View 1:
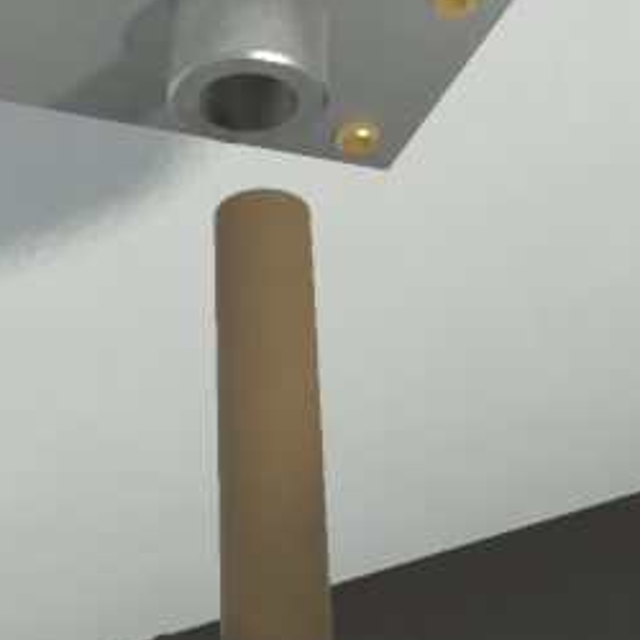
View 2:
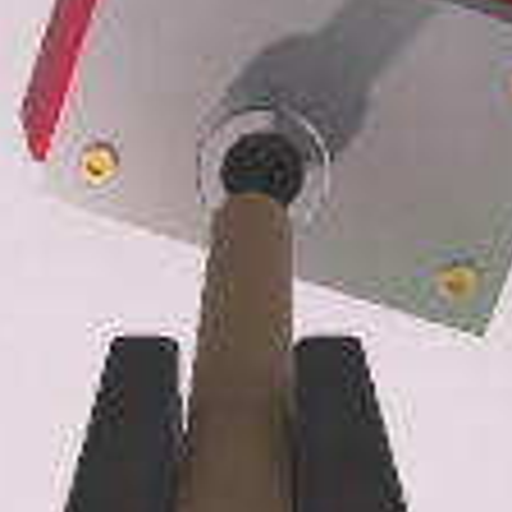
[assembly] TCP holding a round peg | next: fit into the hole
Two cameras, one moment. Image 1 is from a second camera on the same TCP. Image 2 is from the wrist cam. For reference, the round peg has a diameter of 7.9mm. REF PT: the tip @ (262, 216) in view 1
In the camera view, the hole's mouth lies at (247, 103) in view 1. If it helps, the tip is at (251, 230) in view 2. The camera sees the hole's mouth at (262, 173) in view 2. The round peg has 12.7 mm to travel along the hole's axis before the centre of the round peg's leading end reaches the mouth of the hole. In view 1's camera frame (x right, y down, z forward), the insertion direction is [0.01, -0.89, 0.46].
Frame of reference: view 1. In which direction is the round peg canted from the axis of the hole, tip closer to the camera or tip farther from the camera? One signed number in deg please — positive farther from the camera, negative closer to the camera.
3
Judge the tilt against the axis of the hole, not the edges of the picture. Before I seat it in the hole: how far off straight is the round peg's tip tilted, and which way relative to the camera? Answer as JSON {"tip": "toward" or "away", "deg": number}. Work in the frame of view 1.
{"tip": "away", "deg": 3}
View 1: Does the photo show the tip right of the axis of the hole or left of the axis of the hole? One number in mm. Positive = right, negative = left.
1.3
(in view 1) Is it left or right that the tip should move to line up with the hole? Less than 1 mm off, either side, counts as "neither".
left
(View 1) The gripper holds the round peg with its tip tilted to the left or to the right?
The tip is tilted to the left.
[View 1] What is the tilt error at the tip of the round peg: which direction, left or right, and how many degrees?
Left, 2°
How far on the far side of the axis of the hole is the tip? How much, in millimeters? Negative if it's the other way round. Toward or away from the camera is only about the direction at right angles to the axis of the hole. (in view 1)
-2.3
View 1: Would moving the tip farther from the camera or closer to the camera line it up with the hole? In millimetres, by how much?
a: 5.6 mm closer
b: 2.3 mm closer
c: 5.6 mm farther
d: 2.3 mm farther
d
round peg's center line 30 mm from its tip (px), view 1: (274, 559)
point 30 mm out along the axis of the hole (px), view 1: (245, 421)
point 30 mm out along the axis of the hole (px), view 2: (268, 263)
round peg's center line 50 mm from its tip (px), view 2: (235, 485)
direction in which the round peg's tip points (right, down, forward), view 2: [0.05, -0.23, 0.97]
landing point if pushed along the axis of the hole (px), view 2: (250, 194)
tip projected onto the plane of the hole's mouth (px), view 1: (262, 87)
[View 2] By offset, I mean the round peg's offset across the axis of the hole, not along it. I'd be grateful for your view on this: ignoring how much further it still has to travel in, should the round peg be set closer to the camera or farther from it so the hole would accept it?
closer
